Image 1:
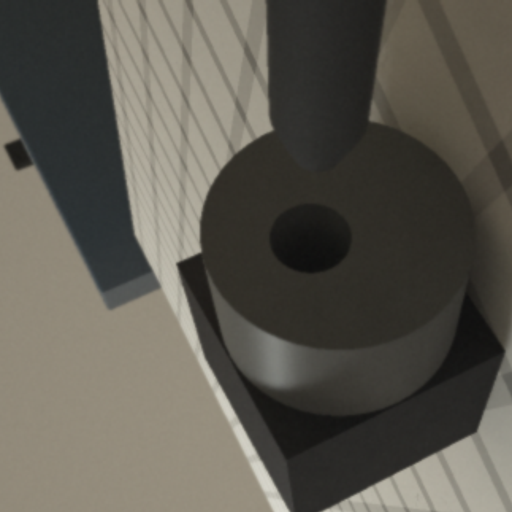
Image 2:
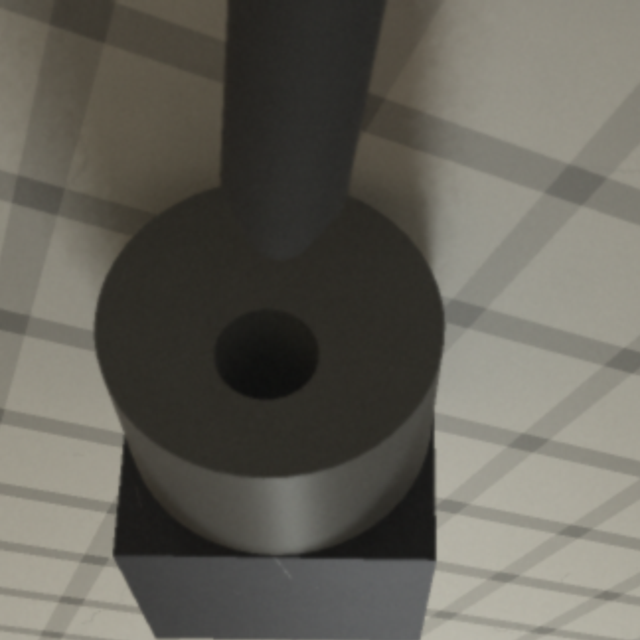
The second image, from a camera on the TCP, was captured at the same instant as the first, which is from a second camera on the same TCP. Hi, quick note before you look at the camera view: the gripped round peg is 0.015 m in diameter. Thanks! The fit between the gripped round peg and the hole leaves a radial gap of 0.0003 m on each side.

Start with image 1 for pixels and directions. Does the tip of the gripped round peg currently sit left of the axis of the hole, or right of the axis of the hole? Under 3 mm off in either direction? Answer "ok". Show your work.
Leading end at (317, 148), hole at (310, 237)
Gap along the axis ≈ 27.2 mm
Pushed straight in, it lands at (320, 249)
Its miss has a component of 9.5 px right
Scale that way ≈ 5.34 px/mm
Offset = 9.5 / 5.34 = 1.8 mm
Answer: ok
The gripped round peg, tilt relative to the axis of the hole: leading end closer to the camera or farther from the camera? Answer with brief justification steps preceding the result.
If it were straight, the gripped round peg would be seen about 41° from end-on
It's seen about 34° from end-on
Its rear end leans 41 - 34 = 7° closer to the camera, so its leading end points farther from the camera
Answer: Farther
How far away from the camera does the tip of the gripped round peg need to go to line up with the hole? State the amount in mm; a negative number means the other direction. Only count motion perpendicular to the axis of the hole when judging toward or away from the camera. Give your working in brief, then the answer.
Image 1: leading end at (317, 148), hole at (310, 237)
Image 2: leading end at (277, 231), hole at (266, 353)
Let g be the gap along the axis, d the offset away from image 1's camera, and s the offset to the right in image 1
s ≈ 1.8 mm
In image 1 it looks 13.6 mm out along the axis: 0.58 g + 0.81 d - 0.01 s = 13.6
In image 2 it looks 3.2 mm across the axis (right is positive): -0.83 d + 0.56 s = 3.2
Solving: g = 27.2 mm, d = -2.6 mm
Answer: 2.6
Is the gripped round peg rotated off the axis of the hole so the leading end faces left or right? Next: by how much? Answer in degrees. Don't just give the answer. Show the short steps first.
Leading end at (317, 148)
20 mm back along its center line: (322, 61)
If it were straight, that would be at (313, 47)
The difference has a component of 8.4 px right
At about 7.31 px/mm, that's 8.4 / 7.31 = 1.1 mm
Its rear end leans asin(1.1 / 20) = 3° that way, so its leading end points left
Answer: Left, 3 degrees
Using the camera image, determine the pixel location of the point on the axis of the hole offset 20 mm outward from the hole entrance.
(306, 165)
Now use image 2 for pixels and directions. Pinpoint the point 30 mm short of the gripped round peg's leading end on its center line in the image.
(302, 37)
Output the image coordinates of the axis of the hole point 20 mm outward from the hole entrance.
(256, 269)
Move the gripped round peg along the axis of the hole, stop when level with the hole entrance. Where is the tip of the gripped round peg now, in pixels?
(288, 351)
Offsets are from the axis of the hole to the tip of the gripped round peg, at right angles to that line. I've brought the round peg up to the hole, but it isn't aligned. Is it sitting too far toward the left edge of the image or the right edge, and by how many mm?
The right edge, 3.2 mm
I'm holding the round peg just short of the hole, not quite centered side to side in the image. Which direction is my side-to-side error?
Rightward.
